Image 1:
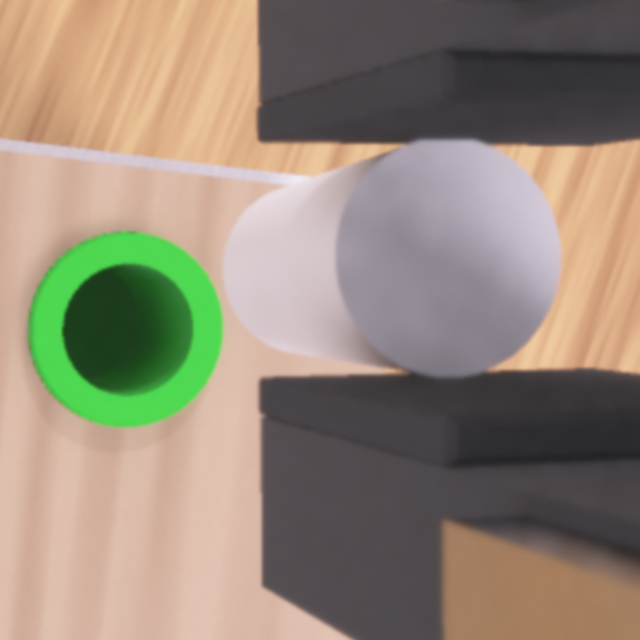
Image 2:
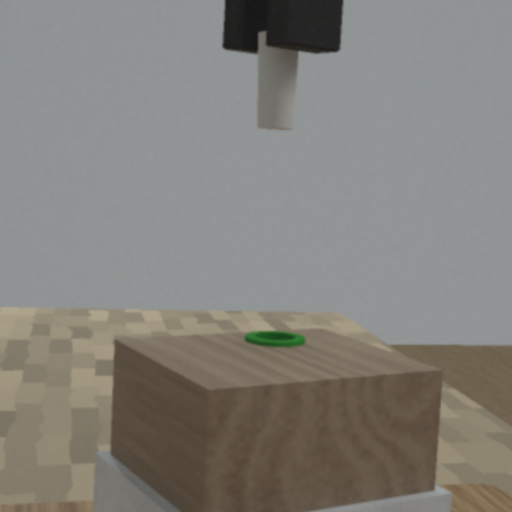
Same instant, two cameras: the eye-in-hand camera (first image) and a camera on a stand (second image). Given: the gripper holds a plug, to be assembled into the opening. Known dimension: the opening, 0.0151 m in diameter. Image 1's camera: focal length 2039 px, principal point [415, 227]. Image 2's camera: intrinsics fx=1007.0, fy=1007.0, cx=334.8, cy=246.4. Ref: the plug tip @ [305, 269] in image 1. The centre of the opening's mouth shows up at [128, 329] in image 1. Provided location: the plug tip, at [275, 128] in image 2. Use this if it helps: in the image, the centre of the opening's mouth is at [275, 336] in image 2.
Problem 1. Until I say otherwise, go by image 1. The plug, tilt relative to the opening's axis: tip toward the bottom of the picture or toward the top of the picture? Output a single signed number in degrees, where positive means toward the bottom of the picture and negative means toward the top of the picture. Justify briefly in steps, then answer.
Tip at [305, 269]
30 mm back along its center line: [428, 258]
If it were straight, that would be at [426, 272]
The difference has a component of 13.3 px toward the top of the picture
At about 15.56 px/mm, that's 13.3 / 15.56 = 0.9 mm
Its back end leans asin(0.9 / 30) = 2° that way, so its tip points toward the bottom of the picture
Final answer: 2

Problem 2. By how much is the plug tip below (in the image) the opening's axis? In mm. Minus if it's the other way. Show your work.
Tip at [305, 269], opening at [128, 329]
Gap along the axis ≈ 75.8 mm
Pushed straight in, it lands at [131, 265]
Its miss has a component of 64.3 px toward the top of the picture
Scale that way ≈ 8.83 px/mm
Offset = 64.3 / 8.83 = 7.3 mm
Final answer: -7.3

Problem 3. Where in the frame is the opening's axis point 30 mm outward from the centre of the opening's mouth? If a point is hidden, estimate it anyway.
[182, 339]

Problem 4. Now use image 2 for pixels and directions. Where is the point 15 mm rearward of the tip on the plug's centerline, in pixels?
[276, 87]

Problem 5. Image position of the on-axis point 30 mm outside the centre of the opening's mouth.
[279, 255]

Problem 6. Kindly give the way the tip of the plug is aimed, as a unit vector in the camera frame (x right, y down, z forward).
[-0.04, 1.00, 0.07]

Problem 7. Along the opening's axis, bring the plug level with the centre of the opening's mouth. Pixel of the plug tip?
[264, 332]
